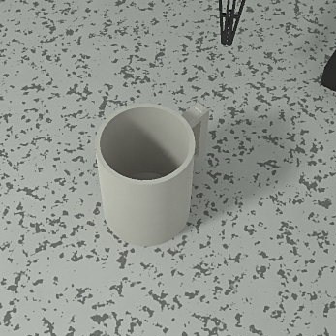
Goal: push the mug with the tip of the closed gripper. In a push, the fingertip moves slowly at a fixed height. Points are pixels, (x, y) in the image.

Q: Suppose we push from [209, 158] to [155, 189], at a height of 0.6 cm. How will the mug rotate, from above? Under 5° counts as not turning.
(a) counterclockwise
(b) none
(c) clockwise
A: a
